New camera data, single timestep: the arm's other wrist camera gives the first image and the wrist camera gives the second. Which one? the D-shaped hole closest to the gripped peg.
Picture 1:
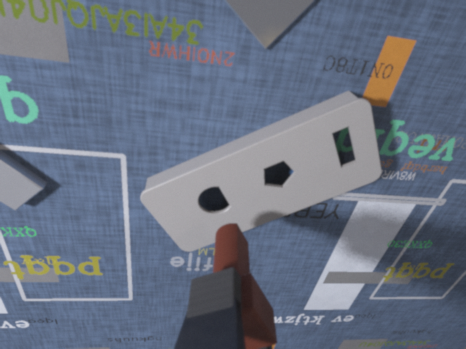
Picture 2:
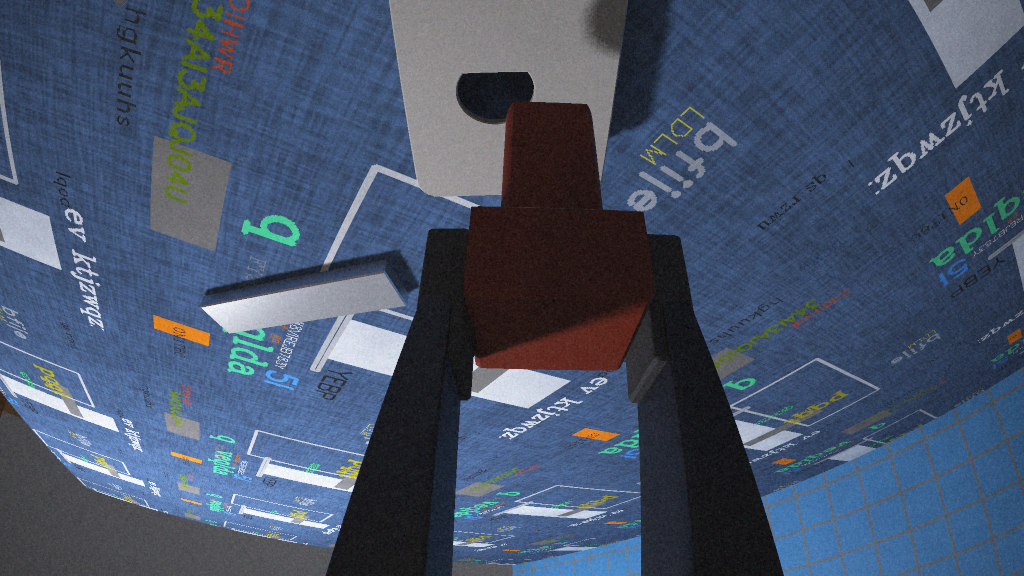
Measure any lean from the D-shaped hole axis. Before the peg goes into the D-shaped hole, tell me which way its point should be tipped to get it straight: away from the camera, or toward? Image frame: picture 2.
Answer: Away
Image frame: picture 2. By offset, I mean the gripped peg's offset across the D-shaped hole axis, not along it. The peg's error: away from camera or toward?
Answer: Toward the camera.
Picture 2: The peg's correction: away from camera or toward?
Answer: Away from the camera.
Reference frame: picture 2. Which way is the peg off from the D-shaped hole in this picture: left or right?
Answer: right
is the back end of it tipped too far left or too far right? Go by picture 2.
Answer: left
